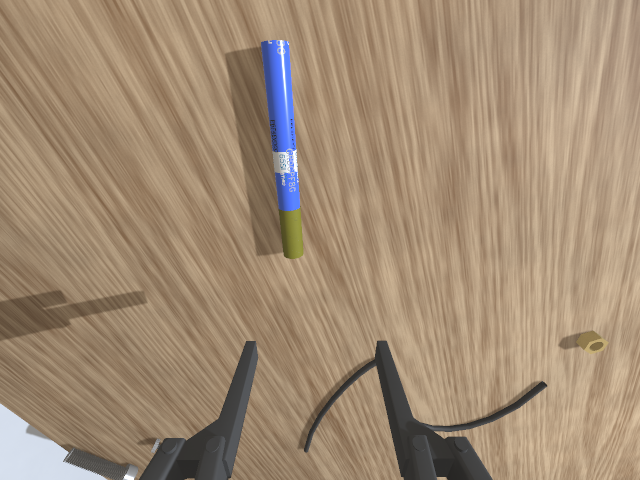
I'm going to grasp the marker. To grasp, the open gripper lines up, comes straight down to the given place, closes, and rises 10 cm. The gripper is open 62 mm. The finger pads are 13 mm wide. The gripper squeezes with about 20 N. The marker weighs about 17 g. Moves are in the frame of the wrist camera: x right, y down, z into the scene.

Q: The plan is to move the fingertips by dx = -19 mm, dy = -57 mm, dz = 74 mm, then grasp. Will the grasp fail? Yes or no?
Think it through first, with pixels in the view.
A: Open fingertips: [253, 240] and [332, 241]
Their height above the table: 8 mm
Way in: clear.
The fingers overlap it by 8 mm from their tips.
Width at the pads: 16 mm
Once gripped, the pads press on it head-on.
Weight: about 17 g
Center of mass: [285, 166], 59 mm horizontally from the middle of where it's gripped
The pads can hold that.
Answer: No

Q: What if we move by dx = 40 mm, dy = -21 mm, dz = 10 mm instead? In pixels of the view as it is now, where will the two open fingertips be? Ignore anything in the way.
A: [332, 305] and [443, 305]

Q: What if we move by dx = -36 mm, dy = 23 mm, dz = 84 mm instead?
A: [236, 336] and [311, 336]

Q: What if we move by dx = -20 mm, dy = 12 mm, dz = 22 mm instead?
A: [232, 354] and [335, 354]
